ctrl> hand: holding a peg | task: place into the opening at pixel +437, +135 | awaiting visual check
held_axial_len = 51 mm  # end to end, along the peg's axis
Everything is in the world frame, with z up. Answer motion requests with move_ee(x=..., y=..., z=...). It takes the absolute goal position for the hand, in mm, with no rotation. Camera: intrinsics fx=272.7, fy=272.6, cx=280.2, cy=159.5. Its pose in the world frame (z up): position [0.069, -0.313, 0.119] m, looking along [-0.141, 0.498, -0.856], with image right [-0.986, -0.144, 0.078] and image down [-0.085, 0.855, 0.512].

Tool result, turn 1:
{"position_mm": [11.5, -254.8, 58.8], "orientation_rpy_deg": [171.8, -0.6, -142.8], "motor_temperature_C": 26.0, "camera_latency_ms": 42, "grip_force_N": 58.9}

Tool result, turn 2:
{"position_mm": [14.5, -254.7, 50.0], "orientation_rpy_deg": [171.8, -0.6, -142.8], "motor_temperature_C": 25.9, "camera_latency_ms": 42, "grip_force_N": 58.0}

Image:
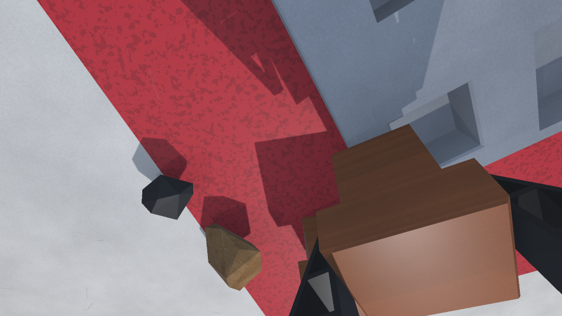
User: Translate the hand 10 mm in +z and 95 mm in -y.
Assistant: move_ee(x=14.5, y=-349.7, z=60.0)
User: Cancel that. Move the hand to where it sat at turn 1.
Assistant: move_ee(x=11.5, y=-254.8, z=58.8)
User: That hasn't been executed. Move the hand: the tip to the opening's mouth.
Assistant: move_ee(x=-8.3, y=-269.7, z=45.8)
